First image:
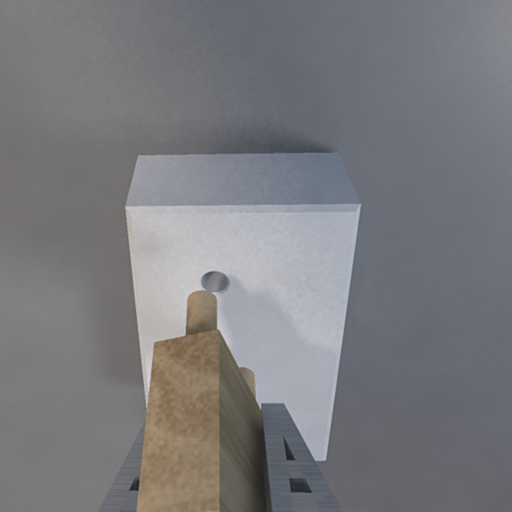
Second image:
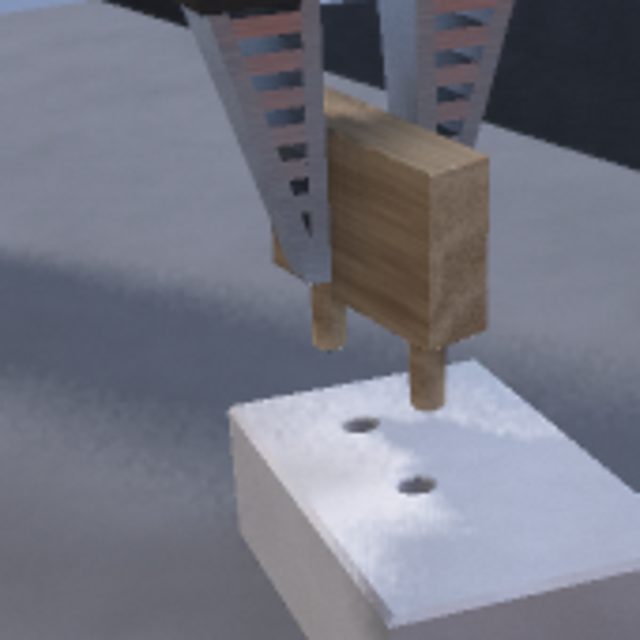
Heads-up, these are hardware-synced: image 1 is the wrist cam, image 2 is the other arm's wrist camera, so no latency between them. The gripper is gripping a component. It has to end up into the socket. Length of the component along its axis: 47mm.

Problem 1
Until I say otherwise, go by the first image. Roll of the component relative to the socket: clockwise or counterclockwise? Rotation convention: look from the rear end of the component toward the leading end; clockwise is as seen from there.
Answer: counterclockwise

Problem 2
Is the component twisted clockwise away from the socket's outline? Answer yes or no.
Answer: No

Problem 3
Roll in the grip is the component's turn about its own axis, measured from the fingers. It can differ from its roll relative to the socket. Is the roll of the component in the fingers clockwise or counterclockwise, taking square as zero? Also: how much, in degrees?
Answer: counterclockwise, 18 degrees

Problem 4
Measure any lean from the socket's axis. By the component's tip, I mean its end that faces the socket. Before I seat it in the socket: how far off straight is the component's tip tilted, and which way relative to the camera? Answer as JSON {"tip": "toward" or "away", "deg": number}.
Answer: {"tip": "toward", "deg": 8}

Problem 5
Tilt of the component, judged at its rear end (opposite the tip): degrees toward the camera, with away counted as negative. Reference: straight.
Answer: -8°

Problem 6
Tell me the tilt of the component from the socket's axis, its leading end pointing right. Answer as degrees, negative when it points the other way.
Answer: 0

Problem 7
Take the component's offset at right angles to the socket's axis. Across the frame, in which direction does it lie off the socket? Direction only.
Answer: right

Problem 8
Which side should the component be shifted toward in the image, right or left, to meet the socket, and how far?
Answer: Left, 1.9 mm

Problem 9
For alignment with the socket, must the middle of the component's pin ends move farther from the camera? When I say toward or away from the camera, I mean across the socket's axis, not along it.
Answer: yes

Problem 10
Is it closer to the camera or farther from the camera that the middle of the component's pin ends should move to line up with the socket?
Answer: farther

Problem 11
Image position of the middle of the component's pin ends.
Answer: (223, 338)

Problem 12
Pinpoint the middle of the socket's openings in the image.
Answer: (215, 327)

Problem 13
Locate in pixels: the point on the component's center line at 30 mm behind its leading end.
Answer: (224, 469)

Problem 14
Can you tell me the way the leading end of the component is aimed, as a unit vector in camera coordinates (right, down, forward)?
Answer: [0.03, -0.62, 0.78]

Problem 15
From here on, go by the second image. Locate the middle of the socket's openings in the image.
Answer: (386, 453)

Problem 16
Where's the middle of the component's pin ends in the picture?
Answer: (377, 373)

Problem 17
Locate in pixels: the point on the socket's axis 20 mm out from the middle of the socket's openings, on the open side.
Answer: (380, 347)

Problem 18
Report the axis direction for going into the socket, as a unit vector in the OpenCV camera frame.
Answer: [0.07, 0.95, 0.31]

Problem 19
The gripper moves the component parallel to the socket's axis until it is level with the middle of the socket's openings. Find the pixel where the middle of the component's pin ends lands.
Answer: (381, 434)

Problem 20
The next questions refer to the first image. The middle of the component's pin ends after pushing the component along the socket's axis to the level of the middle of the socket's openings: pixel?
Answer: (222, 303)

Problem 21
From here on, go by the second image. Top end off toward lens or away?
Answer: toward

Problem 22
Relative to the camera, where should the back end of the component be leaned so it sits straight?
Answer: Away from the camera
